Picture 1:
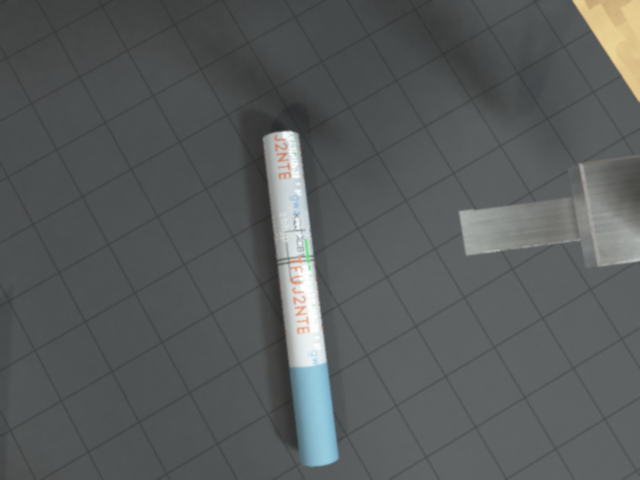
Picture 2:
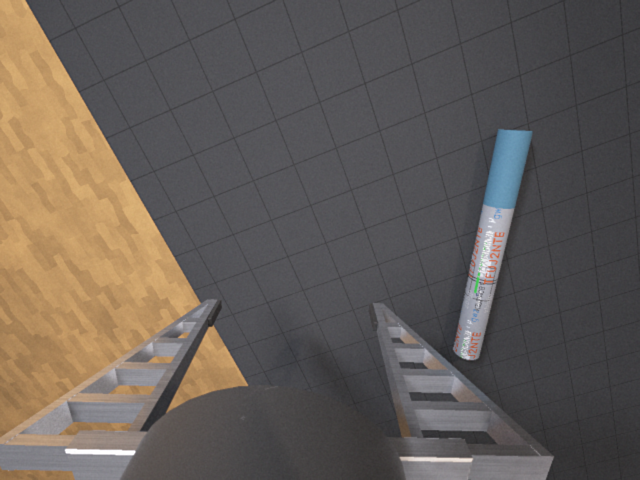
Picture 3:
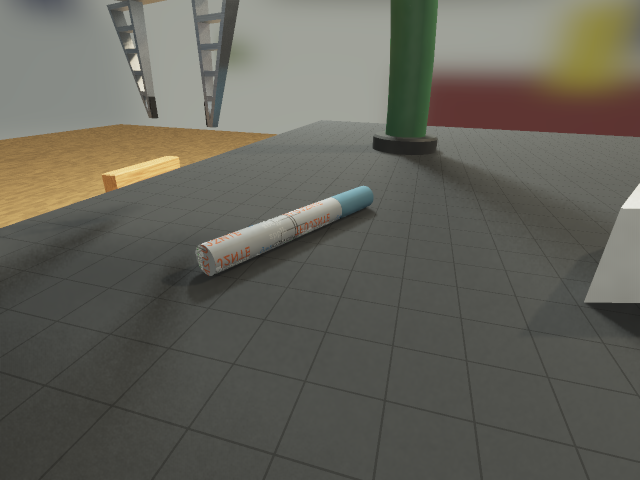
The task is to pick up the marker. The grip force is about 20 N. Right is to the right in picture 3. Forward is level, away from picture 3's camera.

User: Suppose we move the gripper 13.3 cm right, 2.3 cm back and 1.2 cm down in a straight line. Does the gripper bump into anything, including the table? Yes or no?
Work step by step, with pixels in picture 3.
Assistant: Path of the gripper's tip: (180, 122) to (367, 148)
Height above the table: 5.8 cm to 4.6 cm
Nothing is in the way.
Answer: No
